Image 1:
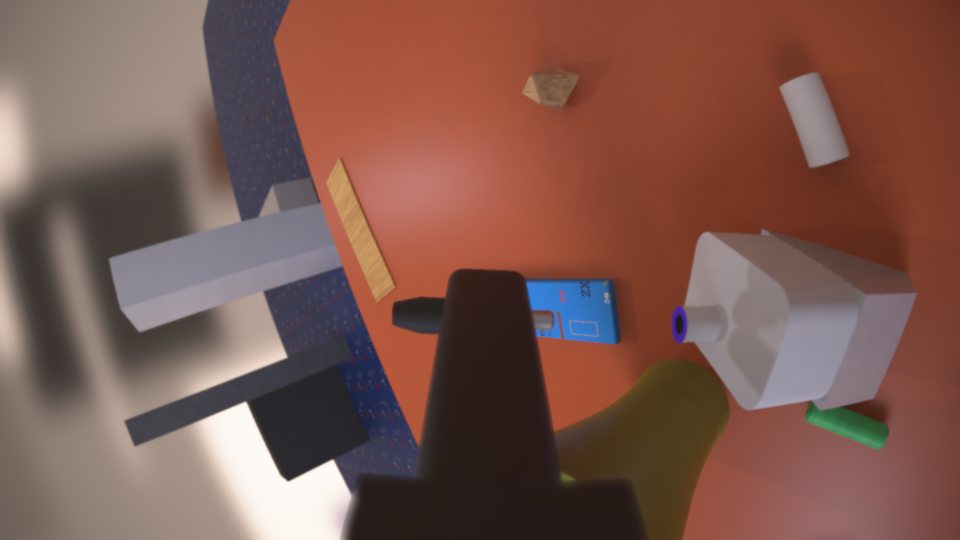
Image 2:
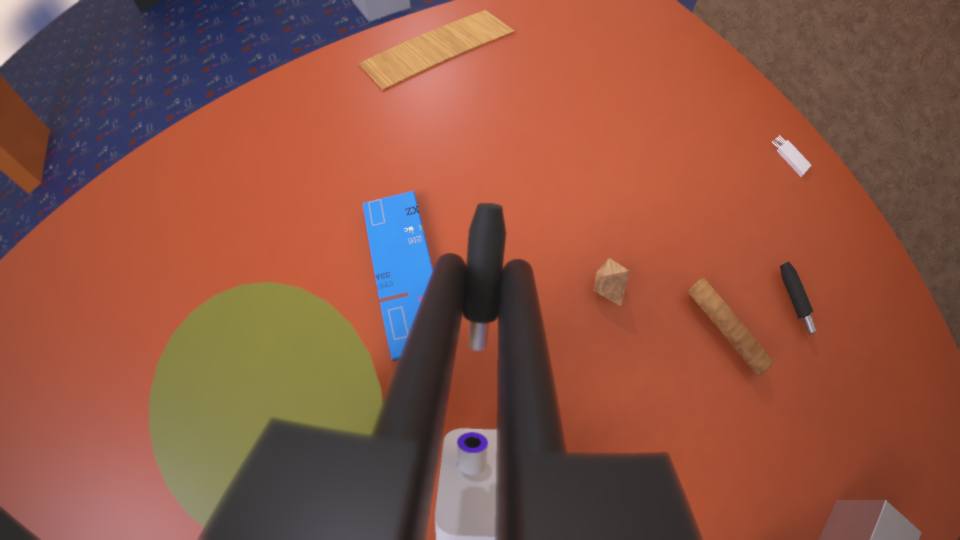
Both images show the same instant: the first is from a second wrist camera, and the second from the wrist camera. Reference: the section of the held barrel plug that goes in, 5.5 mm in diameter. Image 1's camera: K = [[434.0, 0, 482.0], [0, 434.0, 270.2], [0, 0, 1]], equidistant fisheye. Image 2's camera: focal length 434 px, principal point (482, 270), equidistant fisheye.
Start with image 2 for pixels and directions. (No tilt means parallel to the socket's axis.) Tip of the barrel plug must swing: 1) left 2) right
2
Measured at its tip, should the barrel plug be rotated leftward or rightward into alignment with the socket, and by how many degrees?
Rightward, 2°
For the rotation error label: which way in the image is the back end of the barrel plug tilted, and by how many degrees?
Right, 2°
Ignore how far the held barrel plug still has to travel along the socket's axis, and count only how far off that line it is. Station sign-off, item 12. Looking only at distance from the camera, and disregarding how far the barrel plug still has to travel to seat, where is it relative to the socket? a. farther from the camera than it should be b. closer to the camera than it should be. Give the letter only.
a
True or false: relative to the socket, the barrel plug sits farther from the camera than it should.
True
